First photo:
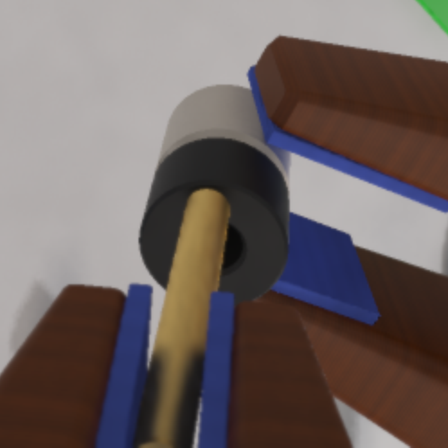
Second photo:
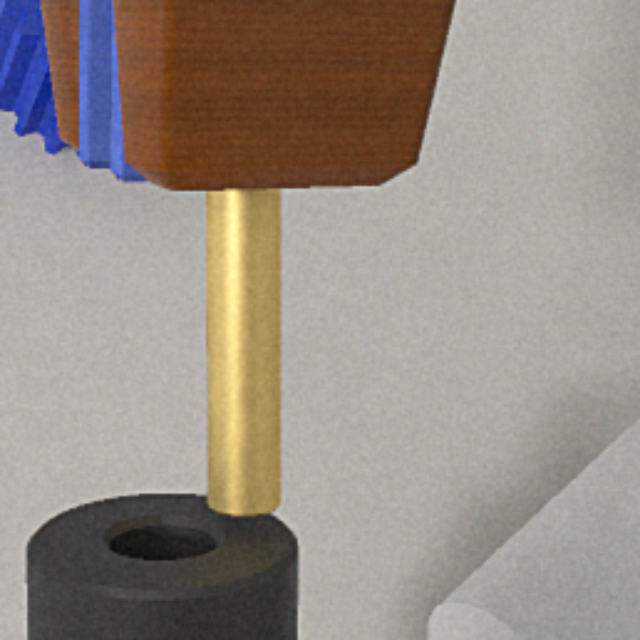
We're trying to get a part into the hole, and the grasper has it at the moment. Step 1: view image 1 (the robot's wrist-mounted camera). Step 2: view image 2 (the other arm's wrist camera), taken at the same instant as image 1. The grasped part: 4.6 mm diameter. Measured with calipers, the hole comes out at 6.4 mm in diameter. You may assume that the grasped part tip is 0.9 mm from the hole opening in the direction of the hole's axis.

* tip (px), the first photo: (208, 206)
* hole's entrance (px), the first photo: (212, 247)
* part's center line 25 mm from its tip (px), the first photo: (172, 391)
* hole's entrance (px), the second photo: (162, 536)
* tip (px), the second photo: (244, 506)
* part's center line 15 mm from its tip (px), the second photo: (243, 268)
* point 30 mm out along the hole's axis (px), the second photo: (160, 32)
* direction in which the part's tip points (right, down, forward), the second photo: [0.00, 0.99, 0.12]
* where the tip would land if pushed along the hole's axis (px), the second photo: (244, 519)
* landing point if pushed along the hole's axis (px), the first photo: (209, 202)
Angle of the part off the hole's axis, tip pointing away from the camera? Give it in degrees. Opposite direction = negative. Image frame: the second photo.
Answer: -1
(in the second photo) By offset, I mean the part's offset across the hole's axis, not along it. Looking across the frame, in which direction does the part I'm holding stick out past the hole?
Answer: To the right.
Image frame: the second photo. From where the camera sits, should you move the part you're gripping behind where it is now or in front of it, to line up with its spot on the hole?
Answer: In front
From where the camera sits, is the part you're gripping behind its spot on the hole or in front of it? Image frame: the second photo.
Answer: Behind
